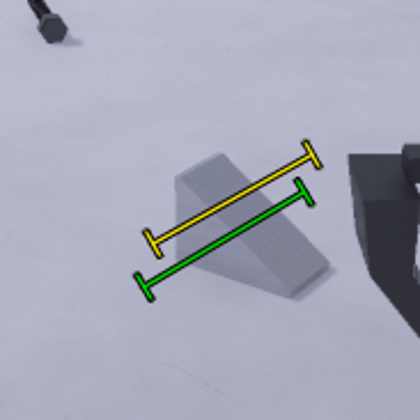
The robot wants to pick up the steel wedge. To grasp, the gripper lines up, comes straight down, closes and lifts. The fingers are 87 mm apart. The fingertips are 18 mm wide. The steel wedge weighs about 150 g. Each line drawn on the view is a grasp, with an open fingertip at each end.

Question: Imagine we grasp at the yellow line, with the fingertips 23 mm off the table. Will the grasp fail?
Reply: No
